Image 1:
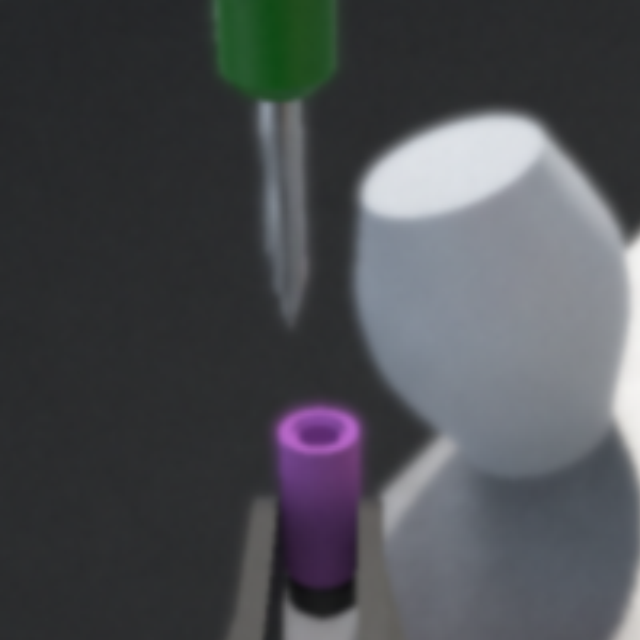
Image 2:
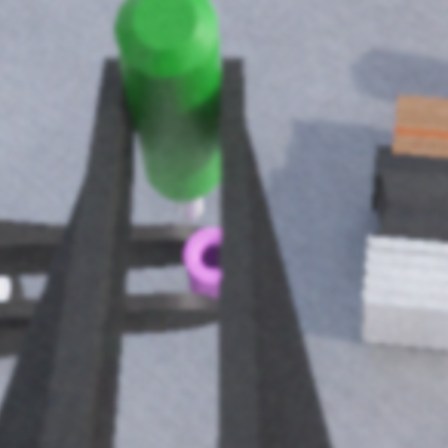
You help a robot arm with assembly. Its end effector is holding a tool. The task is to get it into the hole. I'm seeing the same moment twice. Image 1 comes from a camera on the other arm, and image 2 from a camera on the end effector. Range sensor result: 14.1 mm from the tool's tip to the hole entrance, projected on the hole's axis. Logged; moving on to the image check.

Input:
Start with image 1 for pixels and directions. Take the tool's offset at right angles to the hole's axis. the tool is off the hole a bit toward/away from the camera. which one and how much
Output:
toward, 2.8 mm
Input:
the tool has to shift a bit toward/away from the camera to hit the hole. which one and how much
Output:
away, 2.8 mm
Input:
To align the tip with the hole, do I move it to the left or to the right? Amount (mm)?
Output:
Right, 2.6 mm
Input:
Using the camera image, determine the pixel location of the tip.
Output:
(289, 327)
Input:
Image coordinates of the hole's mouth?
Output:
(318, 430)
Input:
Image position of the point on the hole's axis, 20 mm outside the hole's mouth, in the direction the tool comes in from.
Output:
(313, 259)
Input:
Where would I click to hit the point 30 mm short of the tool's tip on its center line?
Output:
(275, 24)
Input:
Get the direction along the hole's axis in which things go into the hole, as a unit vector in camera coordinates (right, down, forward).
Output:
[0.00, 0.78, 0.63]
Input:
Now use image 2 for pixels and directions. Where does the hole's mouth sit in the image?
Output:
(213, 255)
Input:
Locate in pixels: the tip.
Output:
(190, 217)
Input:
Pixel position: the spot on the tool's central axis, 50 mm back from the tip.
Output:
(175, 101)
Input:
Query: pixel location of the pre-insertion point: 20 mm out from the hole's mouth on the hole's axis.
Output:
(211, 221)
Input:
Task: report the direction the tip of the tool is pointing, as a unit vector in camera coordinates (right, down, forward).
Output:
[0.03, 0.30, 0.95]
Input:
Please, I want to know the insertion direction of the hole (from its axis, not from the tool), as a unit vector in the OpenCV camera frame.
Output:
[0.02, 0.30, 0.96]
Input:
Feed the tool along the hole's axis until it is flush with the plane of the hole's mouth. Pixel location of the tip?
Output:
(193, 241)
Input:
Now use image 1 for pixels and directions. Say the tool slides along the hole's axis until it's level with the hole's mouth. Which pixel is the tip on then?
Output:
(294, 446)
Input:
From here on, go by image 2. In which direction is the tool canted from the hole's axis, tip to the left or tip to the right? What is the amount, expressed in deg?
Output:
Right, 1 degree
